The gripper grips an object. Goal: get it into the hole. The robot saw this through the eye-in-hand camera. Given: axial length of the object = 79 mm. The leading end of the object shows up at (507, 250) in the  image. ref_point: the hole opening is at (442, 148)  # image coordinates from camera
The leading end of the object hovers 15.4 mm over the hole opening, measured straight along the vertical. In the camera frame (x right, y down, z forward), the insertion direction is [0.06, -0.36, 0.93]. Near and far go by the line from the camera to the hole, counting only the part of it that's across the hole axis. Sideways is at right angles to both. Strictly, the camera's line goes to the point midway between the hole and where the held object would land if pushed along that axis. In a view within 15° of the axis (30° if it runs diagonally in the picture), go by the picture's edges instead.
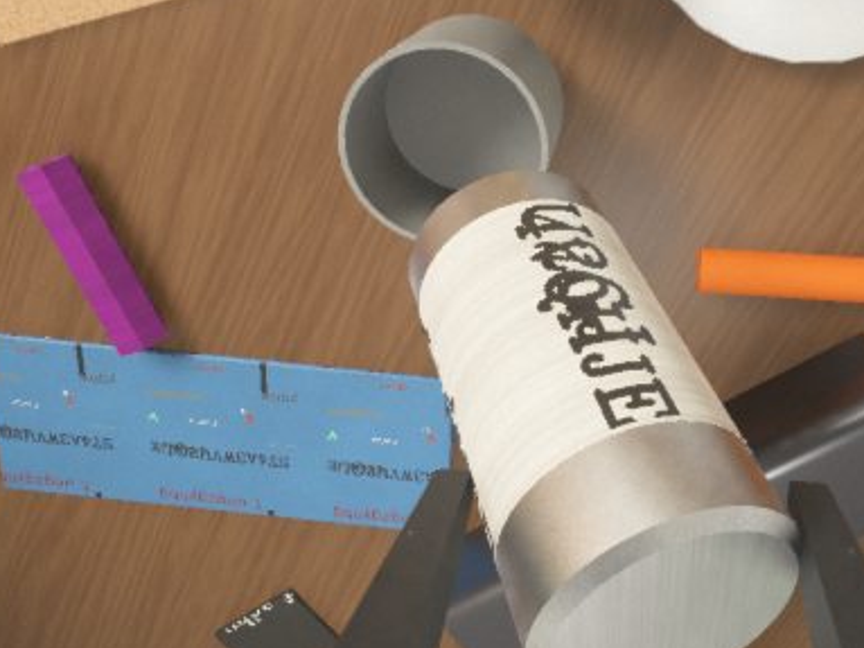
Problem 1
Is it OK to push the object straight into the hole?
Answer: Not yet. Tilt the object's rear end 27.7° left and 3.2° towards the camera, pivoting on its leading end. Shift the object 2.05 cm left and 0.66 cm towards the camera. Then guide it straight in.
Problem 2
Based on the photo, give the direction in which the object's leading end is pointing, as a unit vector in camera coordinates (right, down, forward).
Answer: [-0.33, -0.57, 0.75]
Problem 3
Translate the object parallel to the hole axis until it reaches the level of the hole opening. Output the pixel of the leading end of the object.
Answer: (518, 222)
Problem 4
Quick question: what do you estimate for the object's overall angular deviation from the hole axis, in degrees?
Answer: 27.8°
